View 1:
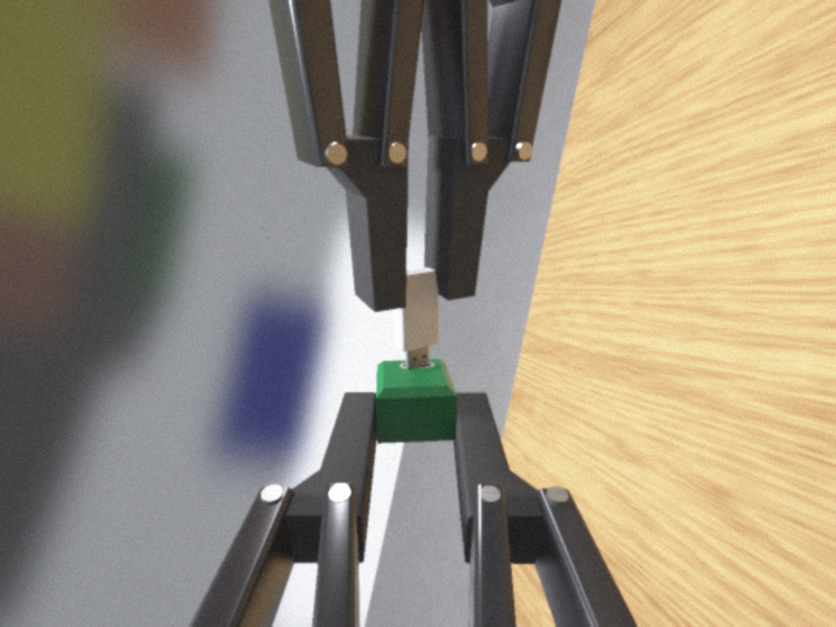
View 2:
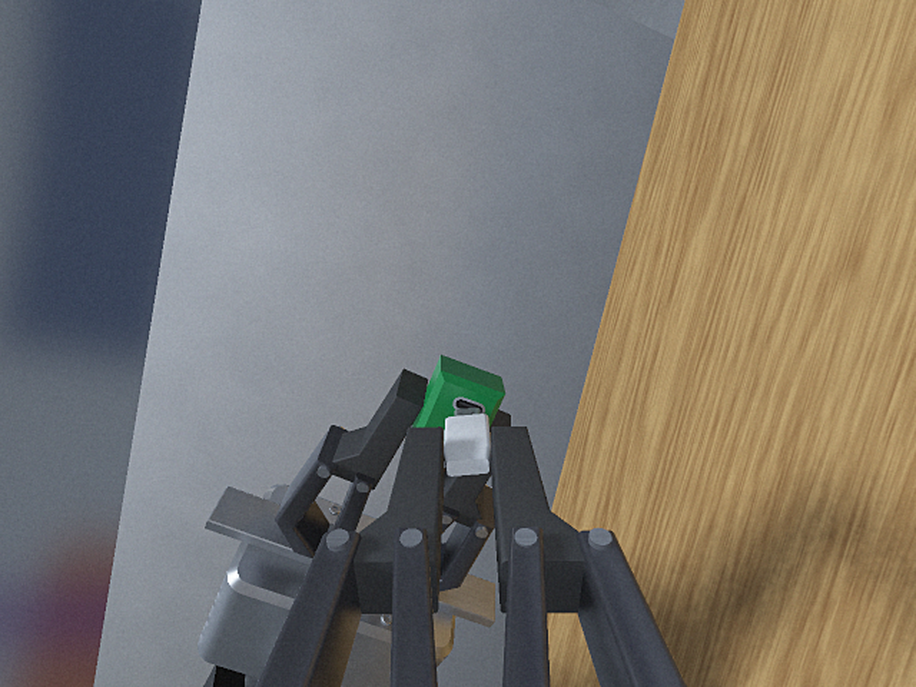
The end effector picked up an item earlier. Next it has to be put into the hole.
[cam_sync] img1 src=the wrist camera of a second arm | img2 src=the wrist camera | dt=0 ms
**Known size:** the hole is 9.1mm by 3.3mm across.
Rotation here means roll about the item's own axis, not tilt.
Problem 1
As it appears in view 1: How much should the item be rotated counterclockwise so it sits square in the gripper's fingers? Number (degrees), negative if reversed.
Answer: -5
